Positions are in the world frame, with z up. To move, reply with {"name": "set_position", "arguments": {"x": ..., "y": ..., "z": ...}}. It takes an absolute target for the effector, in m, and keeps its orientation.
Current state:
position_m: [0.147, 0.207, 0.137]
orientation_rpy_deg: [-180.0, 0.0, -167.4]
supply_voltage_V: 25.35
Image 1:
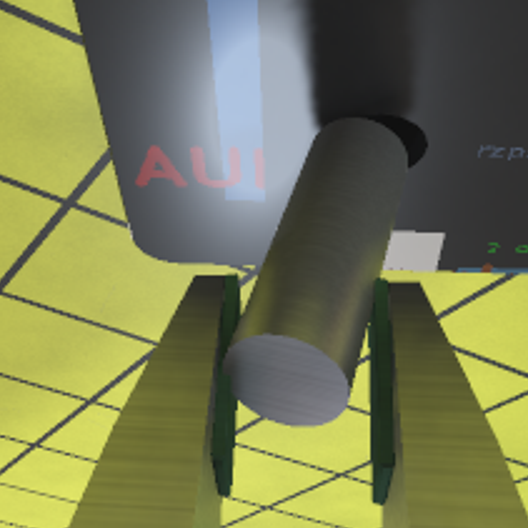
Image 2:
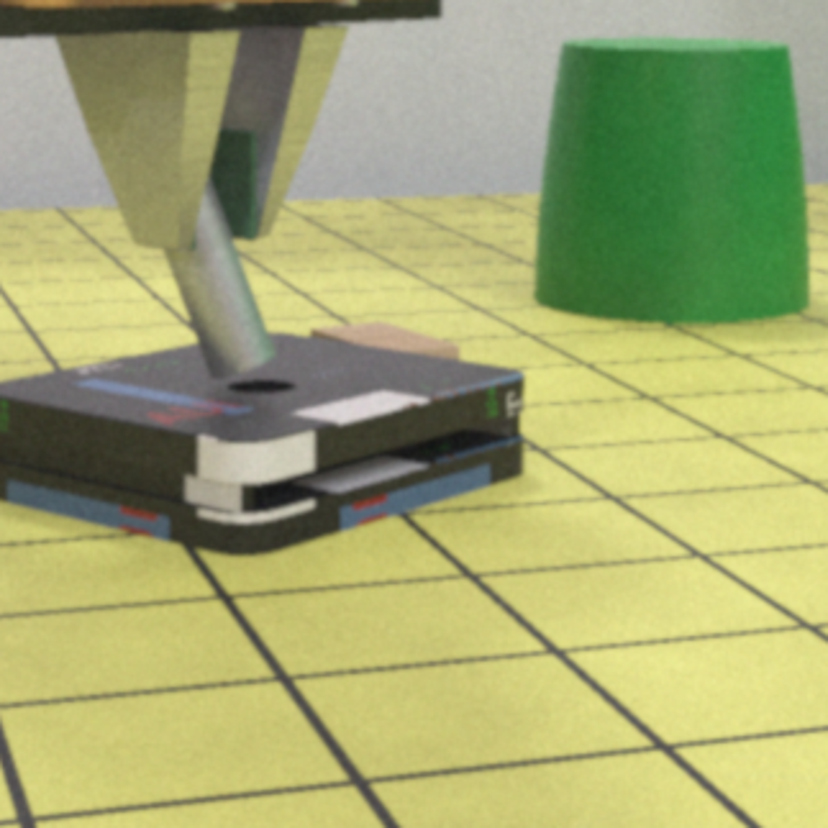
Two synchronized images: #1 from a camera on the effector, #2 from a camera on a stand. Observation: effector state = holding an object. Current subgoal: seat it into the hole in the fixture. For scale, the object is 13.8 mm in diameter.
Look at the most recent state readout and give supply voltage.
25.35 V
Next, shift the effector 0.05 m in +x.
{"name": "set_position", "arguments": {"x": 0.197, "y": 0.207, "z": 0.137}}
